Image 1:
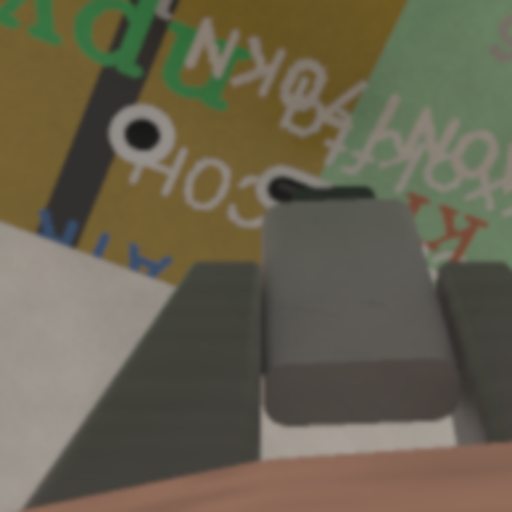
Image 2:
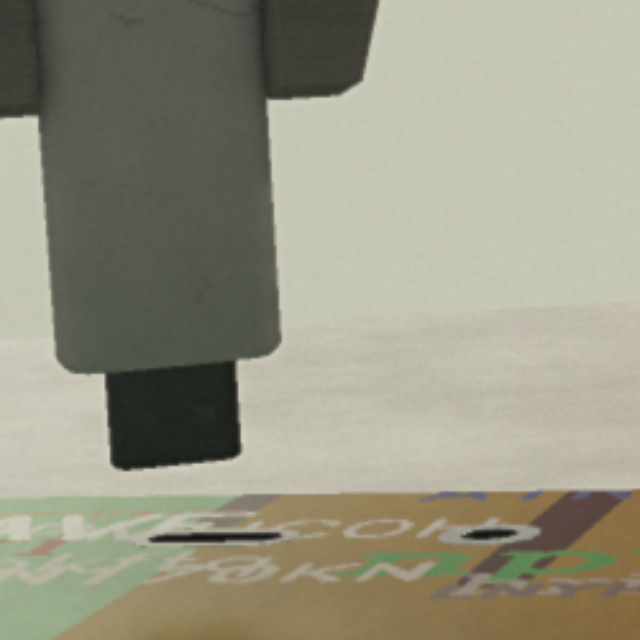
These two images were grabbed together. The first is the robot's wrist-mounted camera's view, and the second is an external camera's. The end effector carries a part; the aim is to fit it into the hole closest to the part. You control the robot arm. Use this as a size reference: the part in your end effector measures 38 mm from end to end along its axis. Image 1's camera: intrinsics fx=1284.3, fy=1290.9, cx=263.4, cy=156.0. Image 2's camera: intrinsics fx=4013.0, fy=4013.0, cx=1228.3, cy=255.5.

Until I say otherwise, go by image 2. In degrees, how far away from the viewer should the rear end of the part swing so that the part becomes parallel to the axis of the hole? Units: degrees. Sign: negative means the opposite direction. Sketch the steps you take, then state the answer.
If it were straight, the part would be seen about 80° from end-on
It's seen about 74° from end-on
Its rear end leans 80 - 74 = 6° toward the viewer, so its tip points away from the viewer
Final answer: +6
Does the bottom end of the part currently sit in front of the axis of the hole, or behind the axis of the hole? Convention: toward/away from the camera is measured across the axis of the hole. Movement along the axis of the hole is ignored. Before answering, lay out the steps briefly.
Image 2: tip at (176,461), hole at (215,538)
Image 1: tip at (333,197), hole at (307,199)
Let g be the gap along the axis, d the offset away from image 2's camera, and s the offset to the right in image 2
s ≈ -2.1 mm
In image 2 it looks 5.2 mm out along the axis: 0.98 g + 0.19 d = 5.2
In image 1 it looks -0.1 mm out along the axis: 0.47 g + 0.88 d - 0.11 s = -0.1
Solving: g = 6.0 mm, d = -3.6 mm
Final answer: In front
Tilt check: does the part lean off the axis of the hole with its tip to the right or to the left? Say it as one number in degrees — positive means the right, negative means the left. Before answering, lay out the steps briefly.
Tip at (176,461)
20 mm back along its center line: (156,160)
If it were straight, that would be at (158,154)
The difference has a component of 1.5 px to the left
At about 16.17 px/mm, that's 1.5 / 16.17 = 0.1 mm
Its rear end leans asin(0.1 / 20) = 0° that way
Final answer: 0
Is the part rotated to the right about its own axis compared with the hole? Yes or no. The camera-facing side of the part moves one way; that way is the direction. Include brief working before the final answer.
Across its tip, its midline runs from (111,468) to (241,454)
Matched to the hole, that would run from (115,459) to (238,462)
So it's rolled about 26° to the right
Final answer: Yes
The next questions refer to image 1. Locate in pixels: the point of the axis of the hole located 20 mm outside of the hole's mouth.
(311,303)
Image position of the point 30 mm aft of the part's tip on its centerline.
(353,337)
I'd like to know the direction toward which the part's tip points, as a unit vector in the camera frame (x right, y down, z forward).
[0.00, -0.33, 0.95]
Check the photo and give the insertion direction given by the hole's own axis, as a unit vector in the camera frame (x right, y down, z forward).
[0.01, -0.44, 0.90]
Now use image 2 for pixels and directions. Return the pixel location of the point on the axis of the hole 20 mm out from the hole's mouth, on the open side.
(197,237)
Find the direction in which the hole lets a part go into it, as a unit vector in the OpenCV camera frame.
[0.03, 0.99, 0.13]
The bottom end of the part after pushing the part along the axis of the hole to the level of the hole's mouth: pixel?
(182,550)
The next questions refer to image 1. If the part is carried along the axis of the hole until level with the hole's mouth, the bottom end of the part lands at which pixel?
(331,170)
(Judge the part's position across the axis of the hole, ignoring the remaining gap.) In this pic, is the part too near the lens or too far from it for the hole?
Too near
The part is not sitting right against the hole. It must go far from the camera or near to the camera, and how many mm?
Far from the camera, by 3.2 mm.
